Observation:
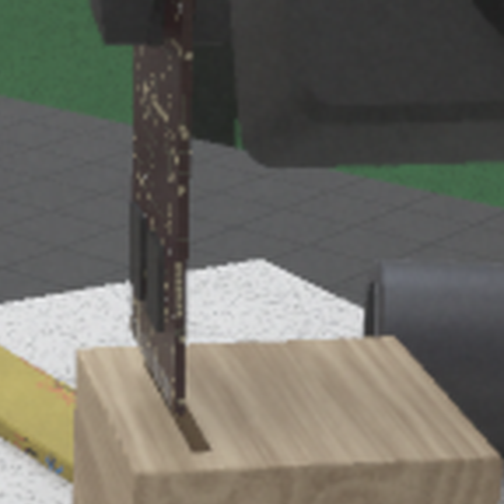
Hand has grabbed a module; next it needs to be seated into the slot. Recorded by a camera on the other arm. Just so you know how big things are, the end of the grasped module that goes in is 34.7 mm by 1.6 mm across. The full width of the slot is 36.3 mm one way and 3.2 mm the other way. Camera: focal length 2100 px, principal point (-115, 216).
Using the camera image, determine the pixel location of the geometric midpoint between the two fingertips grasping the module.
(160, 29)

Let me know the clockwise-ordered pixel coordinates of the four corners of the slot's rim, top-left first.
(143, 363), (162, 362), (213, 452), (191, 452)

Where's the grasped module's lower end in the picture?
(156, 371)

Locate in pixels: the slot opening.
(176, 405)

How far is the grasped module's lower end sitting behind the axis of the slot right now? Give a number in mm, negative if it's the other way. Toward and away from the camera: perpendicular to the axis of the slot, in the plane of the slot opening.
-0.5

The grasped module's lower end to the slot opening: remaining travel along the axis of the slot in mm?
5.6 mm

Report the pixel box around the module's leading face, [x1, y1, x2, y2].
[130, 331, 184, 416]

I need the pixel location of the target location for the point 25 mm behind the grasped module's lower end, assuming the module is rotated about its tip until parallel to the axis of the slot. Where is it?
(161, 218)

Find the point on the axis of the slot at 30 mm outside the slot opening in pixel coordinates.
(183, 221)
